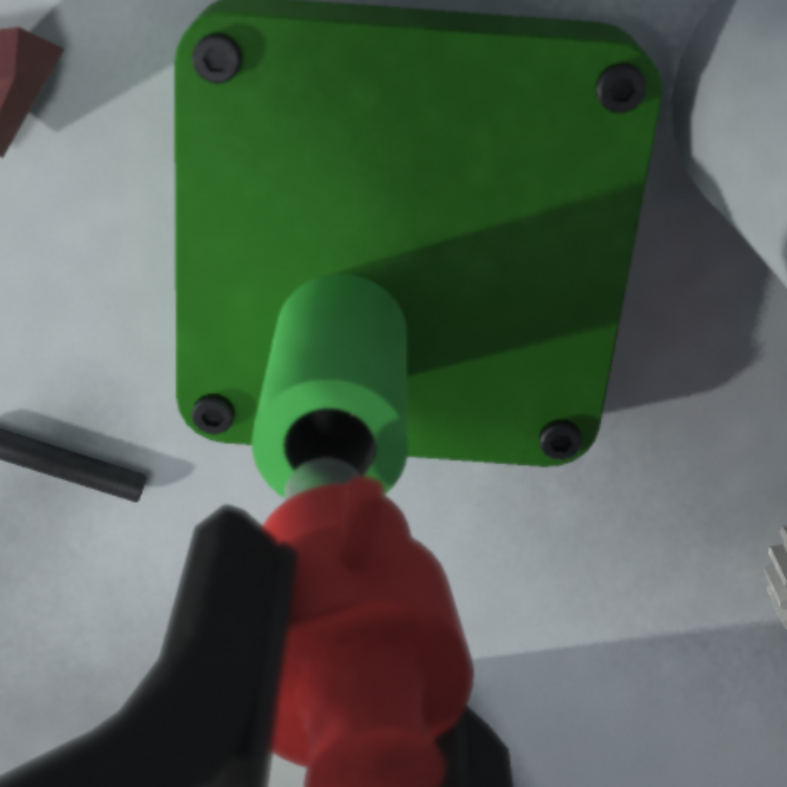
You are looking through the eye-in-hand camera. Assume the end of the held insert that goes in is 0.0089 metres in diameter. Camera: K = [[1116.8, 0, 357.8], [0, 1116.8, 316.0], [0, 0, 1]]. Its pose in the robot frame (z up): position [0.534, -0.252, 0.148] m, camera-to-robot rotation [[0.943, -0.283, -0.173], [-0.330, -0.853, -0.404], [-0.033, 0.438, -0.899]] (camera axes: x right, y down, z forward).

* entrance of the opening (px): (329, 448)
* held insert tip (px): (323, 489)
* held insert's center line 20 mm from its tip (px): (345, 614)
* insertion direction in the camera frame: [0.03, -0.44, 0.90]
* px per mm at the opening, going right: 8.8
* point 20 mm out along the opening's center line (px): (318, 559)
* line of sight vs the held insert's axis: 38°
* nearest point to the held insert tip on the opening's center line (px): (328, 466)
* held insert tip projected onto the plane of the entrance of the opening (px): (325, 470)
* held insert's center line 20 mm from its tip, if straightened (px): (311, 609)
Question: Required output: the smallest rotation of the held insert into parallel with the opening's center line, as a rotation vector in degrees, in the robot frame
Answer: [-5, -8, 0]
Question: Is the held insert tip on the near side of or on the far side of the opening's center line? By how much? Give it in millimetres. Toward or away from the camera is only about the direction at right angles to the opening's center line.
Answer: 3.1 mm to the far side
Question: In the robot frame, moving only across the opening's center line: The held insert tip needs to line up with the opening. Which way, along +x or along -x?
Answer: +x
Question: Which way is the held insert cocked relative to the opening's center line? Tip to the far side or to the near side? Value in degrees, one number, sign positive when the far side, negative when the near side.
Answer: -1
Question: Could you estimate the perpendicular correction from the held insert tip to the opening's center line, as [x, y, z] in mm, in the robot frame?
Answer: [1.5, 2.7, 0.0]
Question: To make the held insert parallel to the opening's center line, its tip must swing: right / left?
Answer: right
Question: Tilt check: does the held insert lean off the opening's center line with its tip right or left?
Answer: left
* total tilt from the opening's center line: 10°
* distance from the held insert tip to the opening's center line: 3.1 mm
